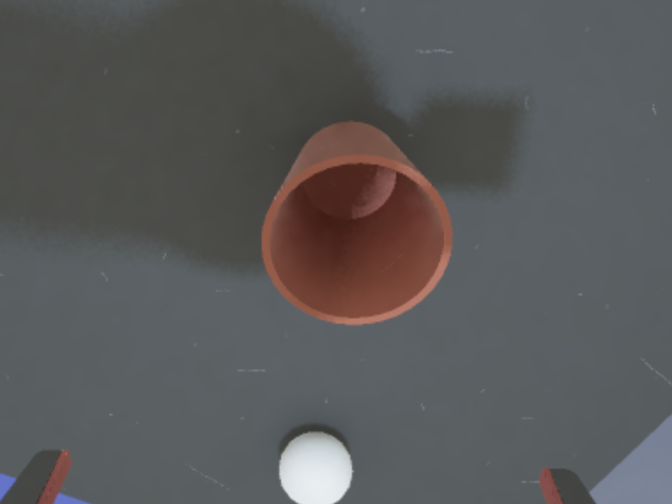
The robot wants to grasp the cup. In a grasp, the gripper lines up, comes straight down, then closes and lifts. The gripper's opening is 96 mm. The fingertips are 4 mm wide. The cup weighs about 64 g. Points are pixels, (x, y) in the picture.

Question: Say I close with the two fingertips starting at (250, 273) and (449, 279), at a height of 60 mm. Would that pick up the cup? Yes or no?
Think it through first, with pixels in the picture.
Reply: Way in: clear.
The fingers overlap it by 25 mm from their tips.
They meet a corner or a slope.
That's too steep for friction to hold.
Answer: No
